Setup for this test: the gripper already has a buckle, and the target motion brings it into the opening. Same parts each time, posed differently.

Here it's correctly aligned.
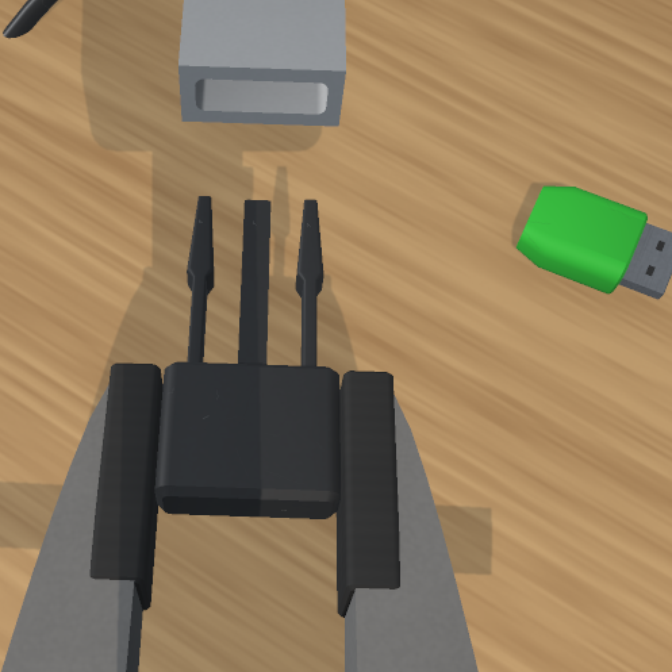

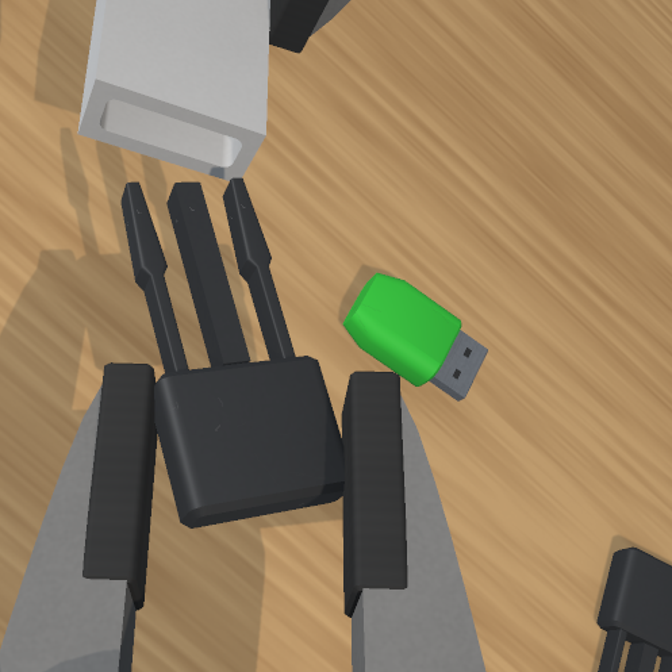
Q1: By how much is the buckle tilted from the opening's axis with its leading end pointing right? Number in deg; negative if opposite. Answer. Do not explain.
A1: -18
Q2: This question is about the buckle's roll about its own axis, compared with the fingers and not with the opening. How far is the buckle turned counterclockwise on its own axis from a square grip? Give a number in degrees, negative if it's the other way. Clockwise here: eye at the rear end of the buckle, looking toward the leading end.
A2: -18
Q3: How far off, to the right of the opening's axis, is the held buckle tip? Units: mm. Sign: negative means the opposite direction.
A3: 2
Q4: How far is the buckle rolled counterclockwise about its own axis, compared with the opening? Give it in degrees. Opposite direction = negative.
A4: 5
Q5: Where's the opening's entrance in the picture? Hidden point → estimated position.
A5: (171, 134)
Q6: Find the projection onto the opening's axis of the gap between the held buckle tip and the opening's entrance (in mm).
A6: 11 mm

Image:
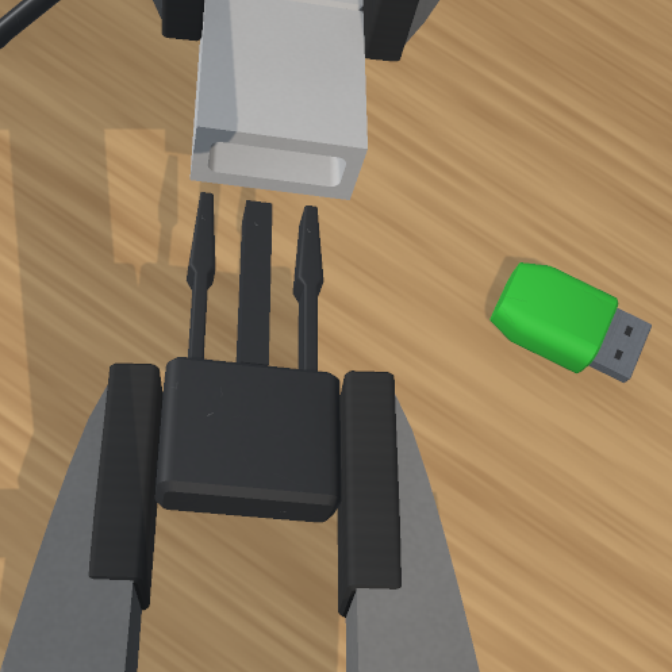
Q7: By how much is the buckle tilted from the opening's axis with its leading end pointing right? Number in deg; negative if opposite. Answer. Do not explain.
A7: 0
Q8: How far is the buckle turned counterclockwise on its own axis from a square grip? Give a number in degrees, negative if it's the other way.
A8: -8
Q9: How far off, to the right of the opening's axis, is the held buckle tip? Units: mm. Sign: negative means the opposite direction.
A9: -3
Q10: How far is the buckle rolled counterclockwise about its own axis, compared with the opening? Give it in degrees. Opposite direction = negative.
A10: 0
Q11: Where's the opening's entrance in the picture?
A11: (276, 164)
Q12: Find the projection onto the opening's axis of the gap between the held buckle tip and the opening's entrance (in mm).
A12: 9 mm

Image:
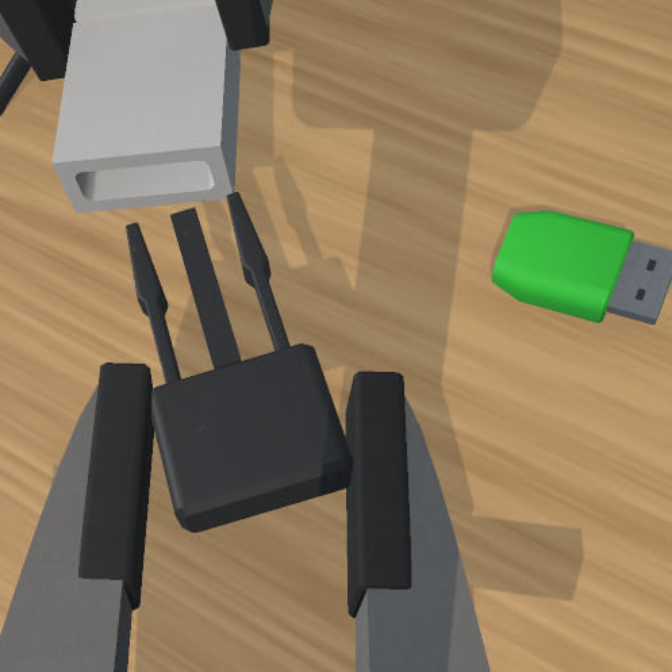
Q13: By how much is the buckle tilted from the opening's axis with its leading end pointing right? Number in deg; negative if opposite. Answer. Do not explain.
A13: -16
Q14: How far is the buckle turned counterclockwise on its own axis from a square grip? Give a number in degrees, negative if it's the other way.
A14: 9
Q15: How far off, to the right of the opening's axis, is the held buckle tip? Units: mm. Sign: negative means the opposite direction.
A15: 6
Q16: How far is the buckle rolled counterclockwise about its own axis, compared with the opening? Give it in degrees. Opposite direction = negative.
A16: -1
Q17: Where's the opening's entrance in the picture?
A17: (144, 181)
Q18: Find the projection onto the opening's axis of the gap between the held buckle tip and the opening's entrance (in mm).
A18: 7 mm

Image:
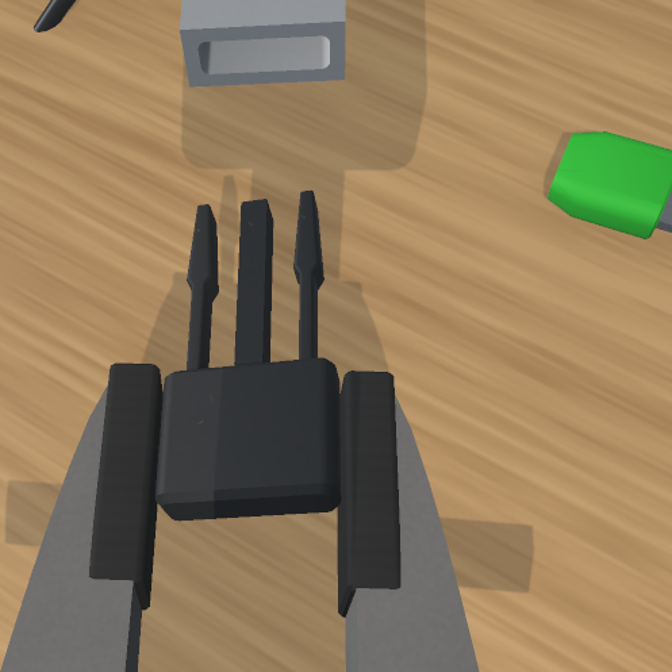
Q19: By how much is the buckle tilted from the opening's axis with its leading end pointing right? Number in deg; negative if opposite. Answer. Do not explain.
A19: 0
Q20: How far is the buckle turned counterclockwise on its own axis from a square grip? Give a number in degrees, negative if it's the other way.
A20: 14
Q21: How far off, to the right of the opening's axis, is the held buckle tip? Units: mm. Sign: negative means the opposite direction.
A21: 0
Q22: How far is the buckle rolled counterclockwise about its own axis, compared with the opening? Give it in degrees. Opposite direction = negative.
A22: 8
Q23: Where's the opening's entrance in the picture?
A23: (264, 55)
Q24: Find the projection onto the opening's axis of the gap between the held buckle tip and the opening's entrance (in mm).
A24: 29 mm

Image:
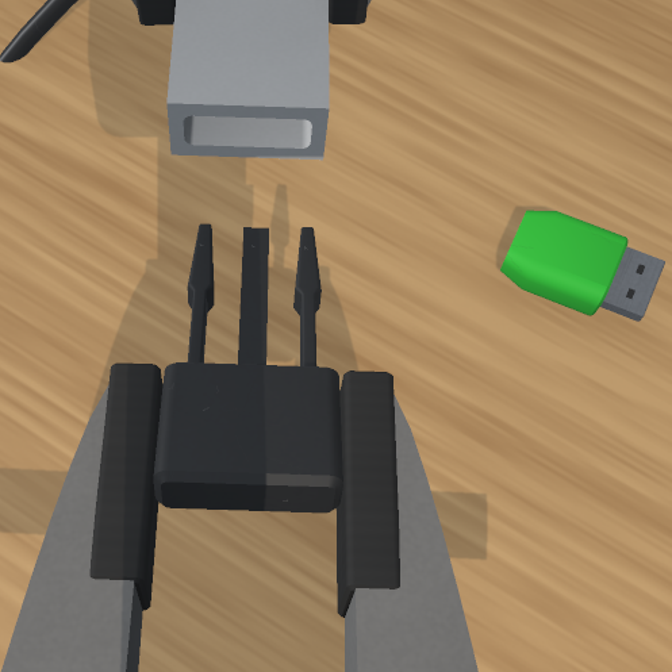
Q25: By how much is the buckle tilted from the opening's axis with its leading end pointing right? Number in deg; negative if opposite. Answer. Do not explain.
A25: 0
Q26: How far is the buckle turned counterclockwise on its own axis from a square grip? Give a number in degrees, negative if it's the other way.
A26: 0
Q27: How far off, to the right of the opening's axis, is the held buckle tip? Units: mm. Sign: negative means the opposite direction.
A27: 2
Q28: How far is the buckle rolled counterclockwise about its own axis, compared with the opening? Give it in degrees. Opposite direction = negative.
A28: 0
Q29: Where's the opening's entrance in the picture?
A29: (247, 132)
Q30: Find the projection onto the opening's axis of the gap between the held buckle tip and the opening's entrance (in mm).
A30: 21 mm

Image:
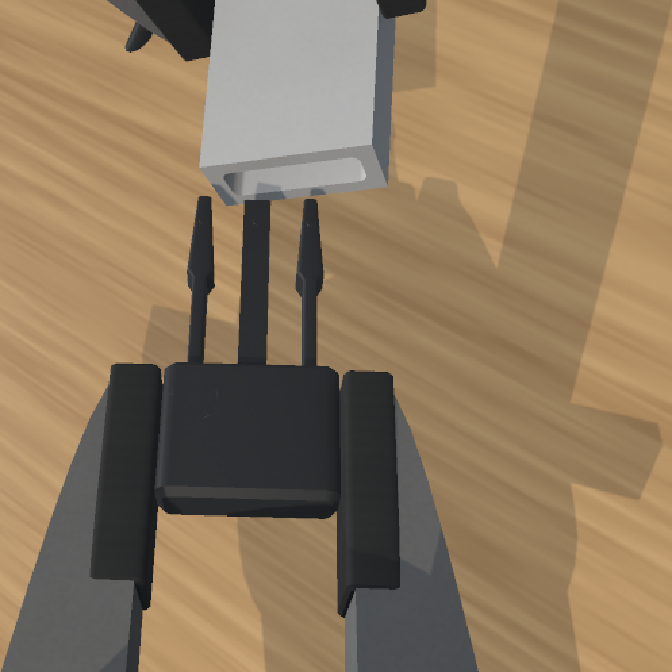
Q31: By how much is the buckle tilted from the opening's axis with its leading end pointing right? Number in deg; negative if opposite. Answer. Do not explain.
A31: -2
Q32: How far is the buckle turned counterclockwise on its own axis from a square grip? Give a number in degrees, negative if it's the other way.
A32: 1
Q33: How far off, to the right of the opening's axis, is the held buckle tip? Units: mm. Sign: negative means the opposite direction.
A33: -5
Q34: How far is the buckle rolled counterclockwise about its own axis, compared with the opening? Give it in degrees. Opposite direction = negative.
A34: -19
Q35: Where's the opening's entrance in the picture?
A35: (294, 177)
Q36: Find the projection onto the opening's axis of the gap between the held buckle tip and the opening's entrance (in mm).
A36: 4 mm

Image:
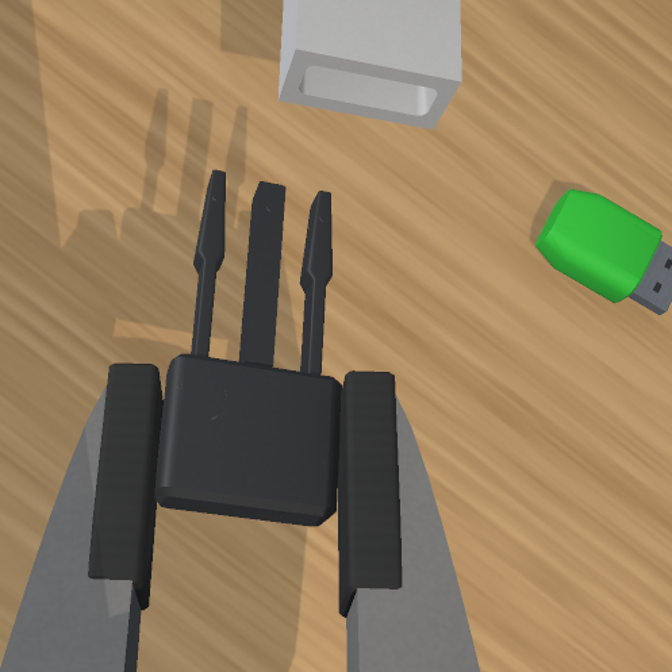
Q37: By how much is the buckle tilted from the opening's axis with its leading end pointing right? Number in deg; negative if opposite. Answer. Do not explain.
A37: 1
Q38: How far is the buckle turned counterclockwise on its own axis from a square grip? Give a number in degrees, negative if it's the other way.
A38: -12
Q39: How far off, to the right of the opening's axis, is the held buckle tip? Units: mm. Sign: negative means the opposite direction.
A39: -14
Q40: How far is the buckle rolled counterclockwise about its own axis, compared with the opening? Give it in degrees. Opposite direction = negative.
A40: -1
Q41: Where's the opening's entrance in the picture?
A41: (368, 91)
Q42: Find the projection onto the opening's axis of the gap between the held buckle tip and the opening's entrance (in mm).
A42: 20 mm
